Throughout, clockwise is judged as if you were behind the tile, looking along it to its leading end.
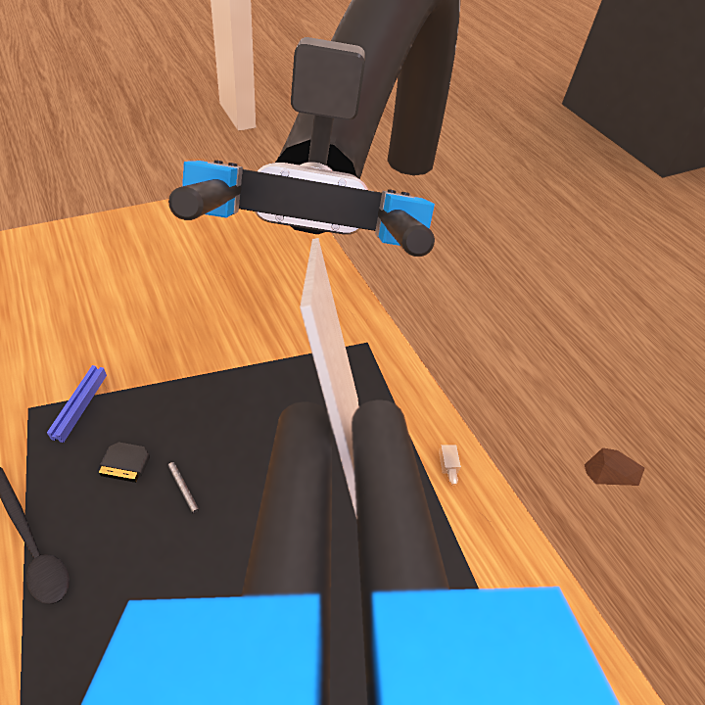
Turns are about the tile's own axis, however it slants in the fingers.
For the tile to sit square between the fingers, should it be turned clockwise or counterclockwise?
Clockwise

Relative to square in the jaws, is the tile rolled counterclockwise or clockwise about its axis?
Counterclockwise
